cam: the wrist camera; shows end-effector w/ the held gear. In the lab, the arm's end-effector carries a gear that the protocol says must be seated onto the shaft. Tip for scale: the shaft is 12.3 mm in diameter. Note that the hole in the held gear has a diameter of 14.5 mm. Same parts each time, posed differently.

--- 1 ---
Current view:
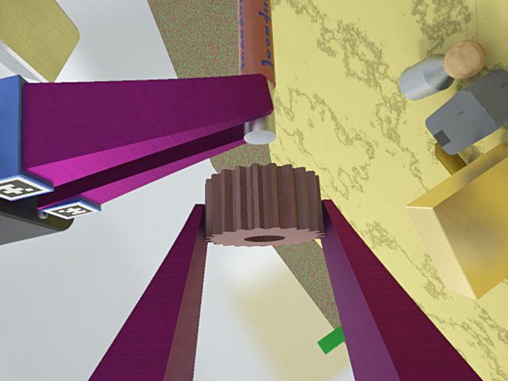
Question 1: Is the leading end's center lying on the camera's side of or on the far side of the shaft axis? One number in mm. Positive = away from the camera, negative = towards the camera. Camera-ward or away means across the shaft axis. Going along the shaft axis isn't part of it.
0
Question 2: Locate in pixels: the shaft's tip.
(260, 137)

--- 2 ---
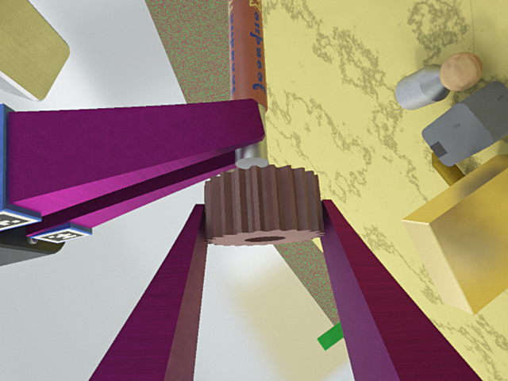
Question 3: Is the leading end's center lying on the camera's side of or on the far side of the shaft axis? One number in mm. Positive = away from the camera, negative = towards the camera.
-1
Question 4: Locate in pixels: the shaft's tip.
(251, 163)

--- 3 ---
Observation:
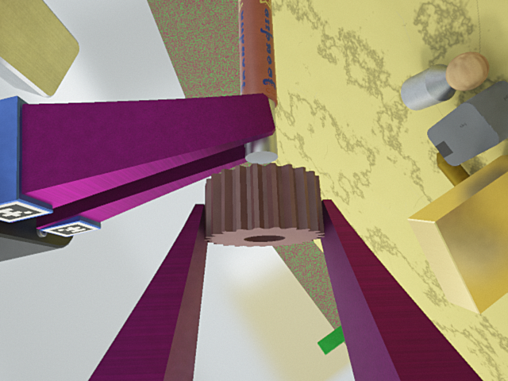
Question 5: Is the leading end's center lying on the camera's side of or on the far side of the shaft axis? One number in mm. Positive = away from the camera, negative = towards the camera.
-1
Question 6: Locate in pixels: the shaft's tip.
(261, 157)

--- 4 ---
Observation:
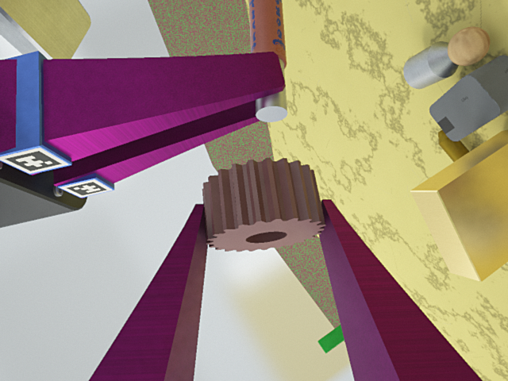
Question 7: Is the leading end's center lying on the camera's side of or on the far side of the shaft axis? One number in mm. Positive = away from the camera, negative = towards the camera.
0
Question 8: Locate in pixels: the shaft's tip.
(271, 114)

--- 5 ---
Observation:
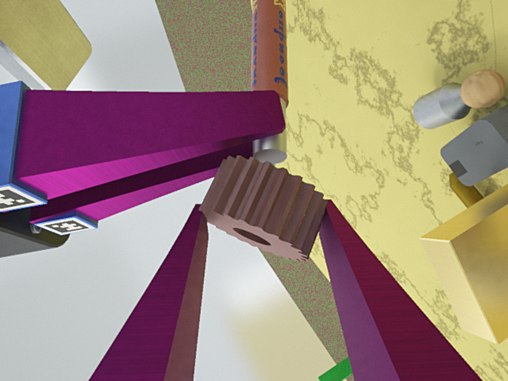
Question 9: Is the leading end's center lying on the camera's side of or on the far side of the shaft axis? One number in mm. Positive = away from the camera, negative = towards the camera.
6
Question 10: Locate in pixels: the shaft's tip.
(269, 157)

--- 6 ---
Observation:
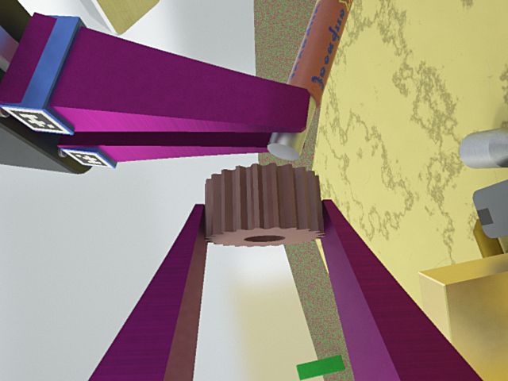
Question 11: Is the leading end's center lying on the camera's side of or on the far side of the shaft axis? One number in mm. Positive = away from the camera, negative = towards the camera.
4
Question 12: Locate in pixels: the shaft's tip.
(283, 152)

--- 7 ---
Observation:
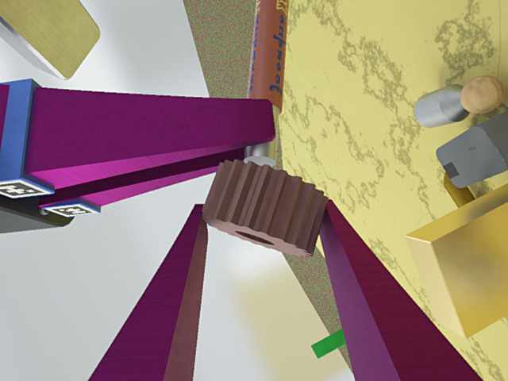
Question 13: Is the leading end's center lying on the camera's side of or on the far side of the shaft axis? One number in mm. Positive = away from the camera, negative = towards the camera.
-4
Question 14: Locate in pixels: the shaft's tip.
(259, 162)
